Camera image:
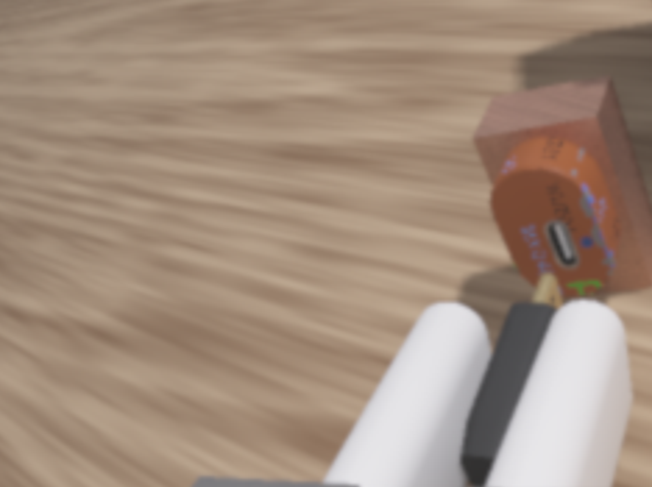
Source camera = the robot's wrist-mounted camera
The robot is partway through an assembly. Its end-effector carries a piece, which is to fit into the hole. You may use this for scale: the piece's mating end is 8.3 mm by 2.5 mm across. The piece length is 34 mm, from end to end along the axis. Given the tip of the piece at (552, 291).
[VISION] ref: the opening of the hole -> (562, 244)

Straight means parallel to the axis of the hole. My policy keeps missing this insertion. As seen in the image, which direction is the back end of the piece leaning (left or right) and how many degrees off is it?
Left, 2.4 degrees
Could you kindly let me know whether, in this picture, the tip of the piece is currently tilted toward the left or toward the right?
The tip is tilted toward the right.
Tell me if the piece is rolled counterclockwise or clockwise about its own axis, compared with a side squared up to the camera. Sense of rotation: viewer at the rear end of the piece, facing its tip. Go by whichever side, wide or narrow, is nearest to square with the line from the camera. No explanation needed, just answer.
Counterclockwise
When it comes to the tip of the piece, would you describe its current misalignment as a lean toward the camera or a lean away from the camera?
Toward
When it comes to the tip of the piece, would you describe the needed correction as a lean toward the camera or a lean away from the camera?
Away
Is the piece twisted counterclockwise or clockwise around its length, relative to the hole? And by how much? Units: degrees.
8.6° clockwise
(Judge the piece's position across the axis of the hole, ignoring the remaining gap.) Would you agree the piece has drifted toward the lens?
No
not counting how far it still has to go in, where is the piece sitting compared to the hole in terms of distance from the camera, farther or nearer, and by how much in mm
farther, 1 mm
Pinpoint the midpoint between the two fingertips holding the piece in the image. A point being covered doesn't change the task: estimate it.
(526, 360)
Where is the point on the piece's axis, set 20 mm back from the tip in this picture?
(515, 393)
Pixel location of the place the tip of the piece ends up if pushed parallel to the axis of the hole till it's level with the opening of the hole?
(564, 252)
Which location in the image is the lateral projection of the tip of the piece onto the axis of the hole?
(549, 284)
